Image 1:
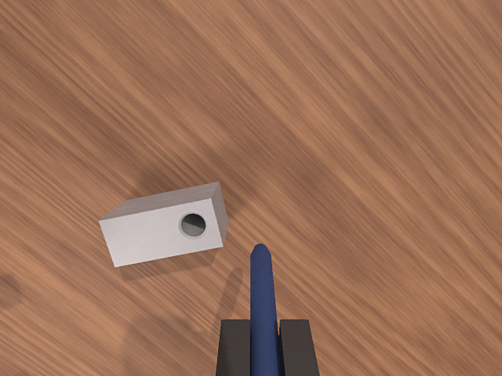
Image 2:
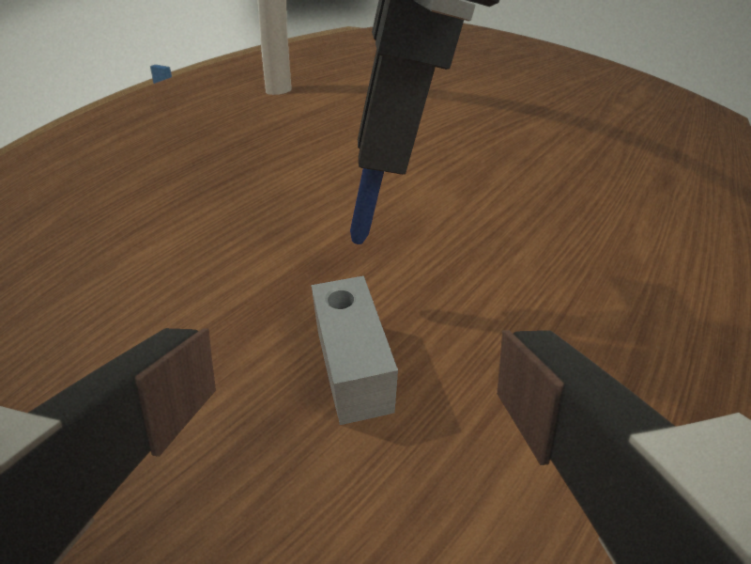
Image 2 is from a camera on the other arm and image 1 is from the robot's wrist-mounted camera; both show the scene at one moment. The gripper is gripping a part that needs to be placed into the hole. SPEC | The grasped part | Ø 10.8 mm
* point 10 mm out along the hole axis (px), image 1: [189, 233]
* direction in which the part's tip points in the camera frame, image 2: [-0.20, 0.72, 0.66]
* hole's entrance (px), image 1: [193, 226]
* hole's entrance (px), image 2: [340, 297]
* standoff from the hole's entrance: 8.0 mm
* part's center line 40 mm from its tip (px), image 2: [371, 179]
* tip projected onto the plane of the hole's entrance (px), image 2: [357, 251]

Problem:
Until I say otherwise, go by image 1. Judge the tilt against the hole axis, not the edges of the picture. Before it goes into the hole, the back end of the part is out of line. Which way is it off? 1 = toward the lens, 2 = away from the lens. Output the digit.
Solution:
2

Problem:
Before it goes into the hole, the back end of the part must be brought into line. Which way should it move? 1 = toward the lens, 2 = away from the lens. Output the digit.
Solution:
1
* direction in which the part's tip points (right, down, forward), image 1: [0.00, -0.44, 0.90]
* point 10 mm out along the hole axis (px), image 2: [339, 283]

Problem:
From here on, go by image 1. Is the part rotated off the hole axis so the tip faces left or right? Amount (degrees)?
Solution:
left, 3°

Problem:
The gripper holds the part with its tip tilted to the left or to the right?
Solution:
The tip is tilted to the left.
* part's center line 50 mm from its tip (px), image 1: [264, 328]
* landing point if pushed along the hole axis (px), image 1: [260, 242]

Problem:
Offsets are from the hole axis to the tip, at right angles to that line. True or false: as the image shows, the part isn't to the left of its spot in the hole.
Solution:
True

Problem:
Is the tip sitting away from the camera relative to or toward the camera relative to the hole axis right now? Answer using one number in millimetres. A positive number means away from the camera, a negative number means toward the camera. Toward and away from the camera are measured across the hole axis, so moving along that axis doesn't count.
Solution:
1.9

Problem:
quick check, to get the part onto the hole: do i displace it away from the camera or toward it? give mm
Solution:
toward the camera, 1.9 mm
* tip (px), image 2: [357, 240]
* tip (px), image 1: [260, 248]
